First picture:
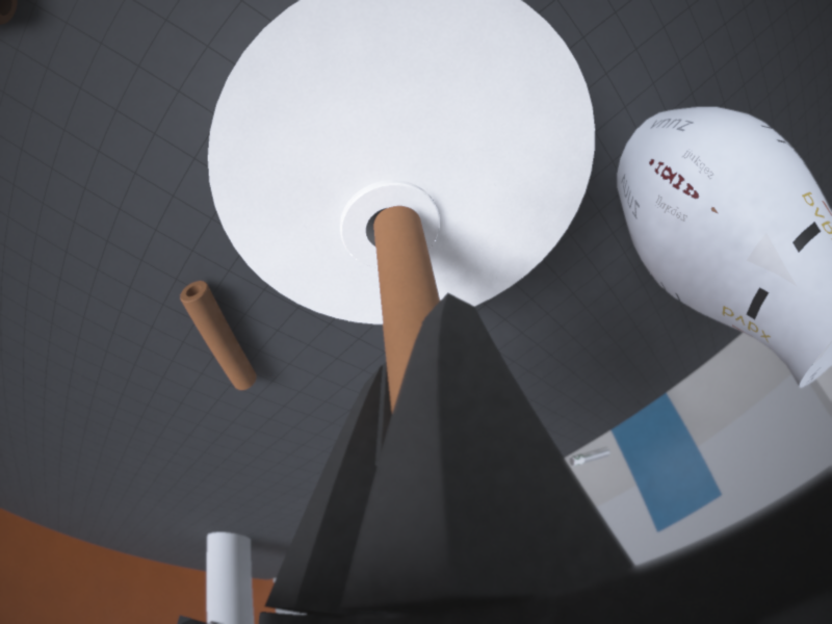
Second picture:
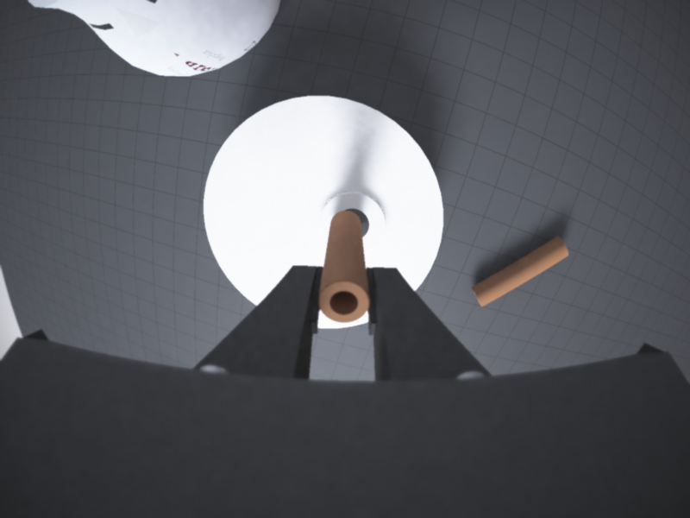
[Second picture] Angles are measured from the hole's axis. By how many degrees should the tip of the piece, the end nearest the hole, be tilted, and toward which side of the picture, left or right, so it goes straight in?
5° to the right
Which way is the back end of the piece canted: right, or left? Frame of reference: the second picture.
It's canted right.
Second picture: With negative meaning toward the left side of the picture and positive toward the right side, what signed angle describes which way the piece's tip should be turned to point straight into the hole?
+5°
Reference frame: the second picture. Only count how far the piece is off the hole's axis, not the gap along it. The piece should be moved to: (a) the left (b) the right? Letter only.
b
